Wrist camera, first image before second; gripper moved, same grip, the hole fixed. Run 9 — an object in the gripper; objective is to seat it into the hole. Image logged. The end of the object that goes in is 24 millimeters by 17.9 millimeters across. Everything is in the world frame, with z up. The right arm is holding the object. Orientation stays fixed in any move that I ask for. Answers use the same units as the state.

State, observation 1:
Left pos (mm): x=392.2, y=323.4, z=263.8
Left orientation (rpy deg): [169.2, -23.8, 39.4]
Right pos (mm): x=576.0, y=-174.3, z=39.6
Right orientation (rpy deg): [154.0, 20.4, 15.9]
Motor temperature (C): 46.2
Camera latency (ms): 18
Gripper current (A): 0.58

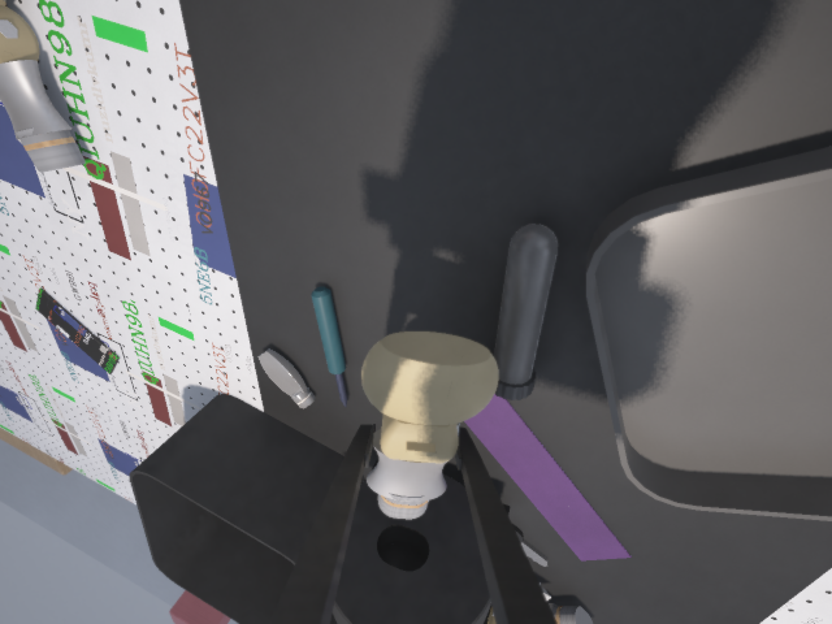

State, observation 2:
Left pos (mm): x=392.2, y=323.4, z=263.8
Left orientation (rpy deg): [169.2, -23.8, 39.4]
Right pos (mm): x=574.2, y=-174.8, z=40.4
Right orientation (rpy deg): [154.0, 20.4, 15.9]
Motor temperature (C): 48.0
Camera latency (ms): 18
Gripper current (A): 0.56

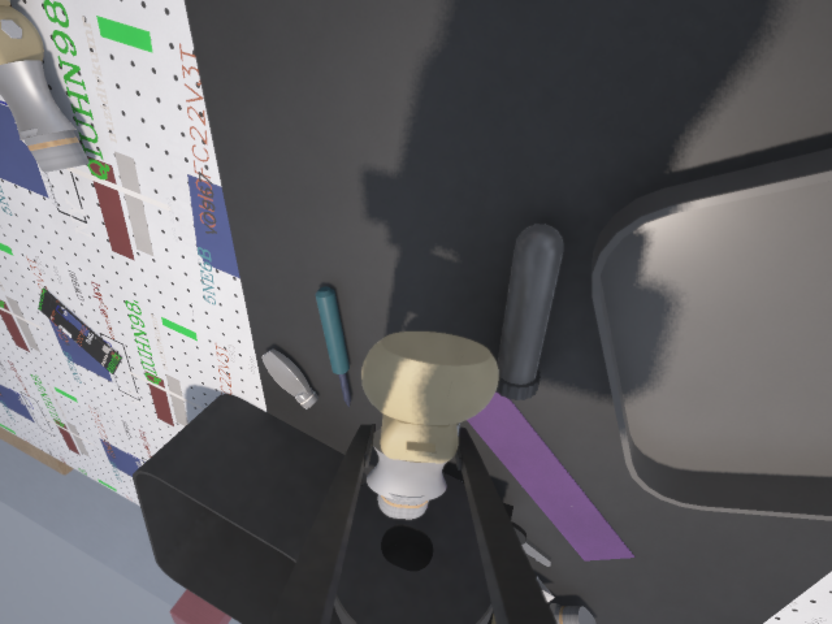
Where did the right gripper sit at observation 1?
x=576.0, y=-174.3, z=39.6

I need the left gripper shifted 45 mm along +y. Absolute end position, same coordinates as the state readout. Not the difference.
x=392.2, y=368.4, z=263.8

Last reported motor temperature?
48.0 C
